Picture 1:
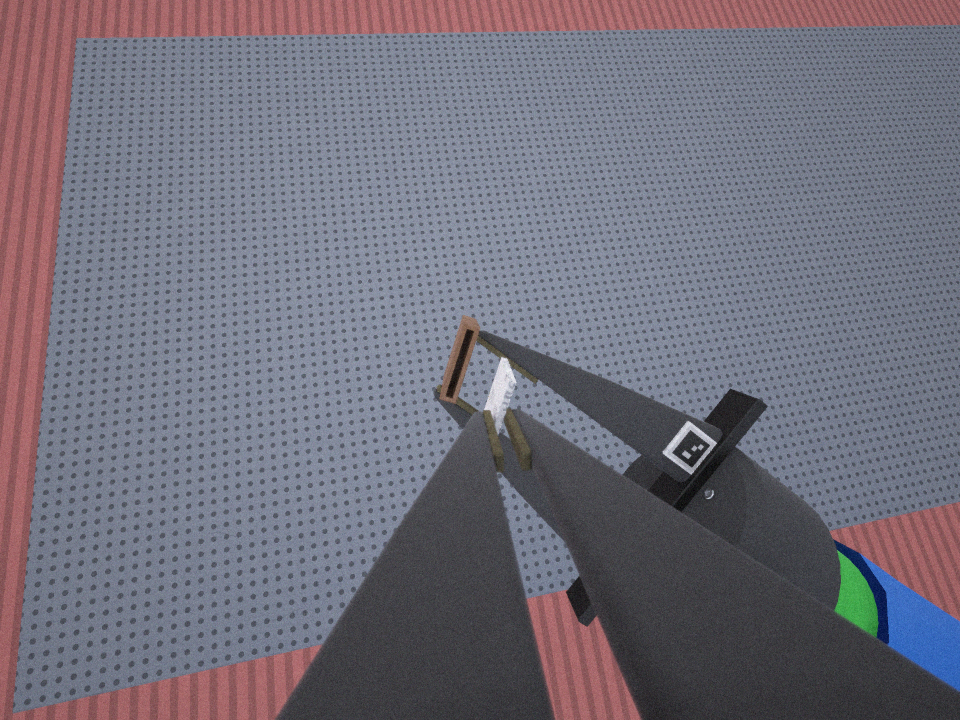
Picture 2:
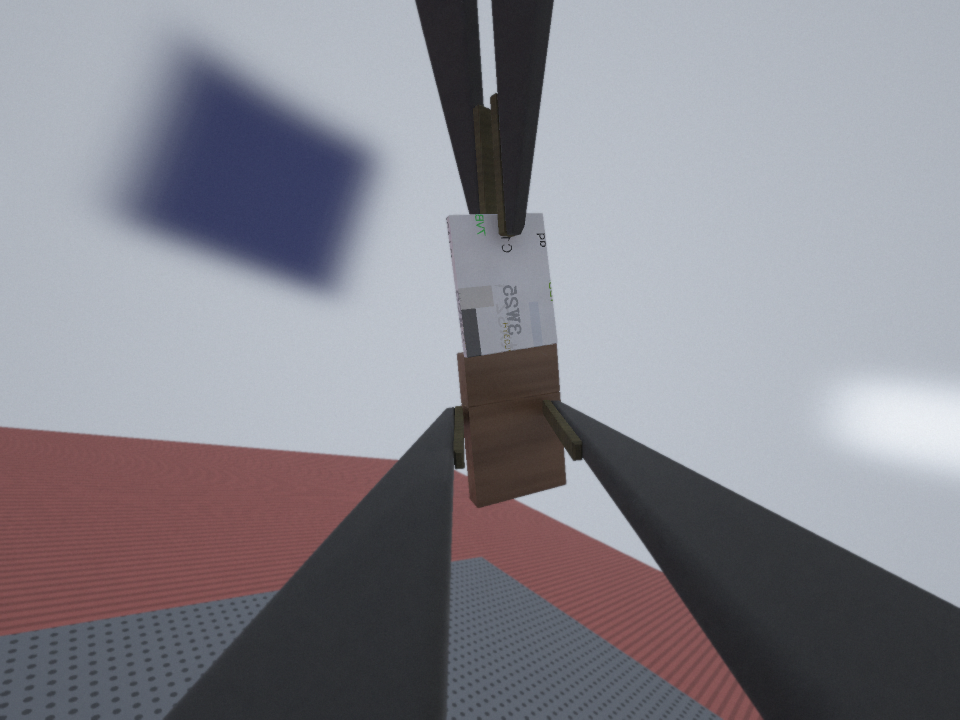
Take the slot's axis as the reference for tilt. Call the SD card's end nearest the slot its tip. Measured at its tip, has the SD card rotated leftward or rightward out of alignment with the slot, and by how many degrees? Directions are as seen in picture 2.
Rightward, 2°
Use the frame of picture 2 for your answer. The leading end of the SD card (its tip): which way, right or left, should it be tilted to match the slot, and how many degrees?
Left, 2°
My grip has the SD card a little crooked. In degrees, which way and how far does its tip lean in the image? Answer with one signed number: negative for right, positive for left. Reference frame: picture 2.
-2°
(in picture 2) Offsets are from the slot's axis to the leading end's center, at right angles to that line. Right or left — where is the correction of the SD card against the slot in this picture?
Left
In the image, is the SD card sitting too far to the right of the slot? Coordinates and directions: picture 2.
Yes
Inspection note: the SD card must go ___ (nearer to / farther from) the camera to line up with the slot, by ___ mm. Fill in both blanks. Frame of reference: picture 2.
Farther from, 14.8 mm
